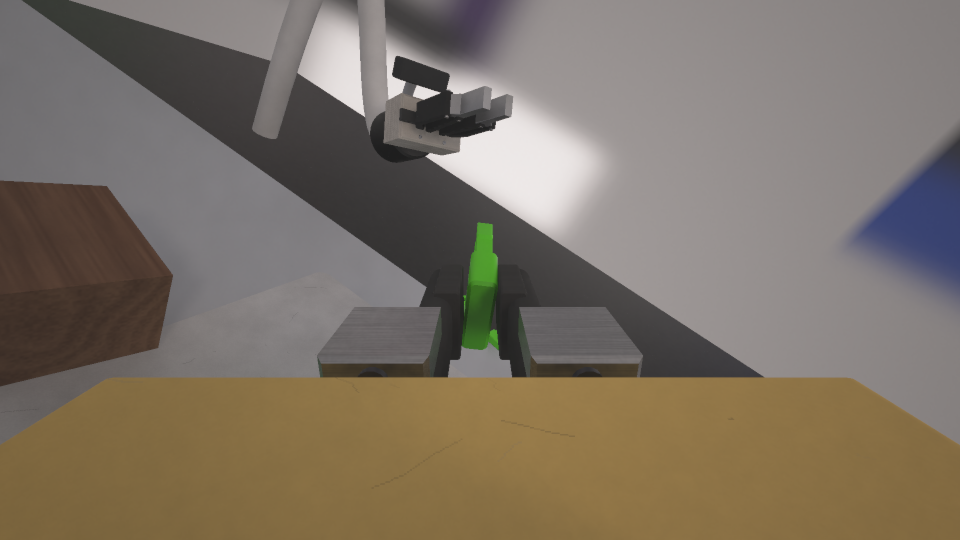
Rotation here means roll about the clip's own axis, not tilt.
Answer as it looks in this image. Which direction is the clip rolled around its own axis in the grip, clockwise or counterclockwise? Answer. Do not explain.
Clockwise
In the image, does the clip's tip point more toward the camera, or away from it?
Away
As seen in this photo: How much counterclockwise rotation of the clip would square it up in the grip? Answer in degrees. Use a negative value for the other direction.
7
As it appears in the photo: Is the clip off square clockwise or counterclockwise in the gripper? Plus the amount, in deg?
Clockwise, 7°
